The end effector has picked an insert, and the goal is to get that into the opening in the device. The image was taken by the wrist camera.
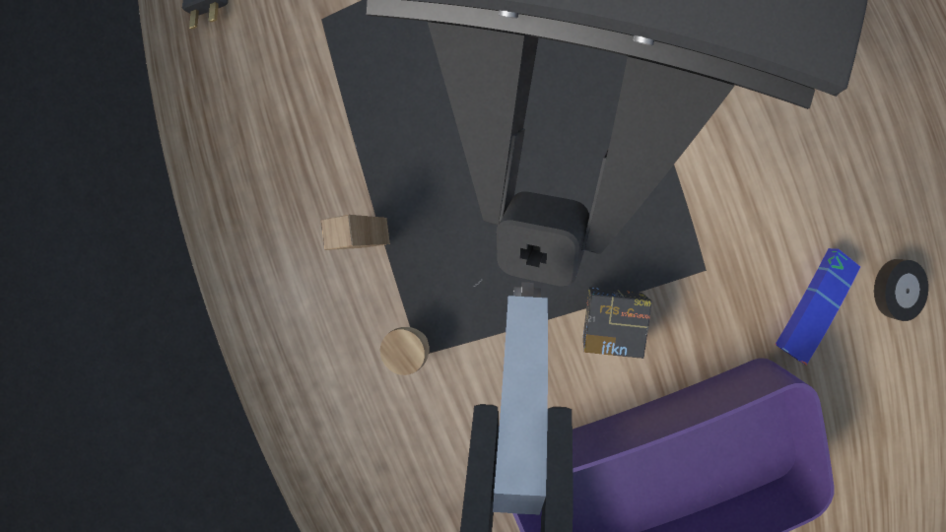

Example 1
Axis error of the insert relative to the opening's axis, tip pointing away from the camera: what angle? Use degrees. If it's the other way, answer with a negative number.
3
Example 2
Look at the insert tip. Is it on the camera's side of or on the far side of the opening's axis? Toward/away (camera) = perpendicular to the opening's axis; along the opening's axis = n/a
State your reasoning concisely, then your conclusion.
Tip at (527, 291), opening at (533, 255)
Gap along the axis ≈ 16.8 mm
Pushed straight in, it lands at (543, 251)
Its miss has a component of 8.0 px towards the camera
Scale that way ≈ 2.51 px/mm
Offset = 8.0 / 2.51 = 3.2 mm
So: camera's side
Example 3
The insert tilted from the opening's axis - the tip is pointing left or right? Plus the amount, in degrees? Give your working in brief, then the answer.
Tip at (527, 291)
50 mm back along its center line: (520, 466)
If it were straight, that would be at (455, 454)
The difference has a component of 63.1 px right
At about 4.82 px/mm, that's 63.1 / 4.82 = 13.1 mm
Its tail end leans asin(13.1 / 50) = 15° that way, so its tip points left
So: 15 deg left
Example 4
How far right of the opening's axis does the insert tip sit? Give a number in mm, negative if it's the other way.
2.2
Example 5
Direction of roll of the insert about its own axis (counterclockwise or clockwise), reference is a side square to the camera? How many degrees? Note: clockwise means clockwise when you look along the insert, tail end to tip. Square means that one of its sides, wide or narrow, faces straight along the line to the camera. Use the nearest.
3 deg clockwise
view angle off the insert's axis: 46 deg
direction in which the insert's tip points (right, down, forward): [0.10, -0.69, 0.72]
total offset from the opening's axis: 3.9 mm
